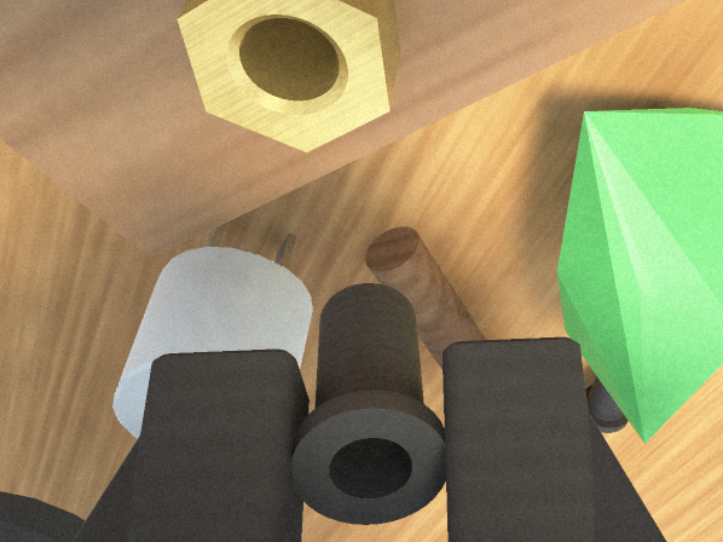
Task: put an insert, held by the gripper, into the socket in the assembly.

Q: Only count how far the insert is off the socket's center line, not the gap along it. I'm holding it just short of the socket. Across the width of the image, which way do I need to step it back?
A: To the left.
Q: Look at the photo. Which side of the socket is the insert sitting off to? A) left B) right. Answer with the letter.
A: B
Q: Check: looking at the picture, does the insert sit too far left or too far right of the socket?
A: Too far right
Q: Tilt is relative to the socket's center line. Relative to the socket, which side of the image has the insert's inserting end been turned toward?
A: Left
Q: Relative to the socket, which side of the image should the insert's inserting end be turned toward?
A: Right
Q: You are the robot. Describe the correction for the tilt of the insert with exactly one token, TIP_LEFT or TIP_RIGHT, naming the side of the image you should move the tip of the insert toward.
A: TIP_RIGHT
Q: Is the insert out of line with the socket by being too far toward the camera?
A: No
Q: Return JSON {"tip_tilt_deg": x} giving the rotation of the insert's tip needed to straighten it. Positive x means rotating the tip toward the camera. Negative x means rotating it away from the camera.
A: {"tip_tilt_deg": 17}
